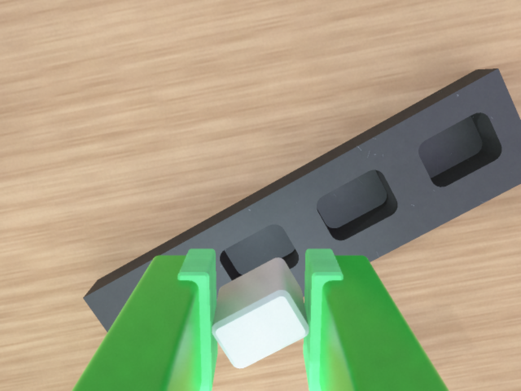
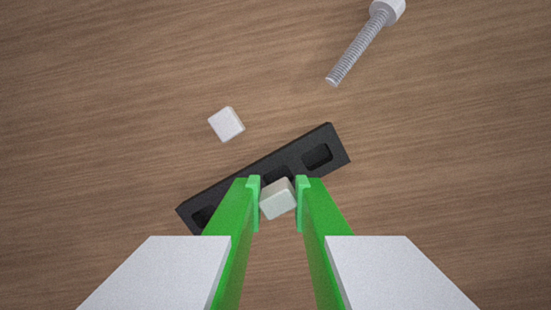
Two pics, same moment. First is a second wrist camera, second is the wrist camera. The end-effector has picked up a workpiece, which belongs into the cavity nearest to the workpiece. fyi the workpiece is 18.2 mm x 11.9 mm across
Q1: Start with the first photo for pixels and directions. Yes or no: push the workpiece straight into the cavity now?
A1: Yes. It's lined up and straight, so slide it straight in.

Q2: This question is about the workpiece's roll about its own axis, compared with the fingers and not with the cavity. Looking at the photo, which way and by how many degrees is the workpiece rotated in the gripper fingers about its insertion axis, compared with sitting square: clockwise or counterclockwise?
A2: counterclockwise, 30°

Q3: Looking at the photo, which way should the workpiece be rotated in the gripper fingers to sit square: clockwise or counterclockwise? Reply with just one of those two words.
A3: clockwise
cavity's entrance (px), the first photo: [259, 258]
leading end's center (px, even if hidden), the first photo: [260, 290]
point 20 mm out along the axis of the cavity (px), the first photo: [259, 287]
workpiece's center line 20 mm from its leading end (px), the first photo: [260, 332]
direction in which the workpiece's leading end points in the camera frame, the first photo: [0.00, -0.23, 0.97]
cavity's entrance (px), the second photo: [278, 178]
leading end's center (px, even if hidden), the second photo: [277, 190]
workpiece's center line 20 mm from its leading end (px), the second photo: [277, 205]
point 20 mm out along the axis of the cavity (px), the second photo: [278, 189]
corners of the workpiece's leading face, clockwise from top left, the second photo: [262, 189], [285, 177], [293, 190], [270, 202]
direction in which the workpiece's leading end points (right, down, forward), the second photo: [0.00, -0.21, 0.98]
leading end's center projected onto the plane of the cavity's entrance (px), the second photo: [278, 178]
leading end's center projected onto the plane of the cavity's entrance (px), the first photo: [259, 258]
